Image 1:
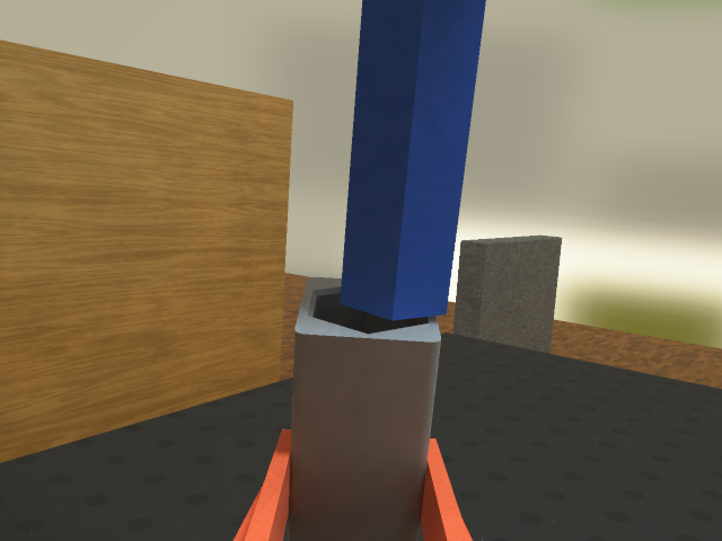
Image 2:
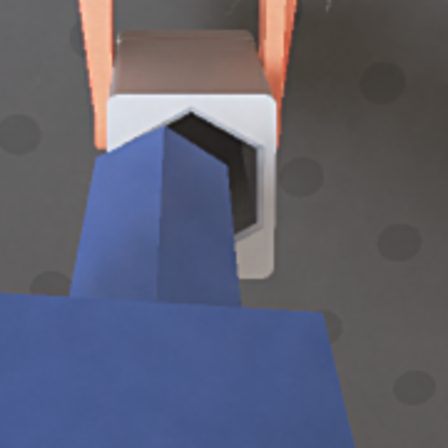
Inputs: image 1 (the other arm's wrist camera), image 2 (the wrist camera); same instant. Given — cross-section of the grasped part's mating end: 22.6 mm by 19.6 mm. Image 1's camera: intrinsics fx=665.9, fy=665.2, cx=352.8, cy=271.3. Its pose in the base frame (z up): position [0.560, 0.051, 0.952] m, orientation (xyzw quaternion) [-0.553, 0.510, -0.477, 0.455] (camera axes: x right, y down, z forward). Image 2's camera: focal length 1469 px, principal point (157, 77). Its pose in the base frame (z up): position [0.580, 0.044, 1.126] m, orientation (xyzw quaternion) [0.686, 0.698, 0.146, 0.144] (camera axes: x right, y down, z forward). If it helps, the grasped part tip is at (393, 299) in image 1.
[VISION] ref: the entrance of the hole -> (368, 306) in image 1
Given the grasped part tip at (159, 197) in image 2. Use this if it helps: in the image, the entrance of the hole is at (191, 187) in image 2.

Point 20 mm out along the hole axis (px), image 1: (375, 203)
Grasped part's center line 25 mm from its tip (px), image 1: (406, 168)
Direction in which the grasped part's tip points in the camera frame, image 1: [-0.08, 0.95, 0.30]
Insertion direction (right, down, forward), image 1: [-0.06, 0.94, 0.33]
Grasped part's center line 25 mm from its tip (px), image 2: (156, 256)
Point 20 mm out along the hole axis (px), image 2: (194, 228)
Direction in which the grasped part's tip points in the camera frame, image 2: [0.02, -0.24, 0.97]
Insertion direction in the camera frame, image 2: [0.00, -0.21, 0.98]
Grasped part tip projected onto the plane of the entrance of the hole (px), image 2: (159, 195)
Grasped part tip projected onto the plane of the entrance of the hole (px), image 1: (392, 305)
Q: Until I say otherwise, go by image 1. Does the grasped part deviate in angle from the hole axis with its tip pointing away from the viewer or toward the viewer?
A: Toward
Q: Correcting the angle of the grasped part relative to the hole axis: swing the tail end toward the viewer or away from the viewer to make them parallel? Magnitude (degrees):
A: 2 degrees toward
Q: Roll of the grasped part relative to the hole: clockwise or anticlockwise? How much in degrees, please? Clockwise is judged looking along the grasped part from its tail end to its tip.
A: 3 degrees clockwise
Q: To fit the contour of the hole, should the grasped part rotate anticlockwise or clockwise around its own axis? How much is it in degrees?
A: 3 degrees anticlockwise
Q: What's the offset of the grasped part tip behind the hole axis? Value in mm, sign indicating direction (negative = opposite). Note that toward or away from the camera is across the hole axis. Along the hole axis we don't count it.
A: 1.4
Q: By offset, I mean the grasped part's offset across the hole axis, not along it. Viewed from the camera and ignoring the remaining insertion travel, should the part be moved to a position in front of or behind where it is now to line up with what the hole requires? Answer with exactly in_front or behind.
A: in_front
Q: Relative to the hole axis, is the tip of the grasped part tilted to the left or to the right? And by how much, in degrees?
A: 1 degree left
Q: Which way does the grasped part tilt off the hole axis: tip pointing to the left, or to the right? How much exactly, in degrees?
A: 1 degree left
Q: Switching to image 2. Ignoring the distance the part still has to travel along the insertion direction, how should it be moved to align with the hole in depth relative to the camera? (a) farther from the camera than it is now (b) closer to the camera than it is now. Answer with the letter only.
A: b
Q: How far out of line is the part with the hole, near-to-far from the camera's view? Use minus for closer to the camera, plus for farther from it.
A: +0.9 mm
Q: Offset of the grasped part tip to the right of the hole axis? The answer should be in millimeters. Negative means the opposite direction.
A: -4.8
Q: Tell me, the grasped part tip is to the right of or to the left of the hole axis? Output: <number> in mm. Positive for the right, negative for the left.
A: -4.8
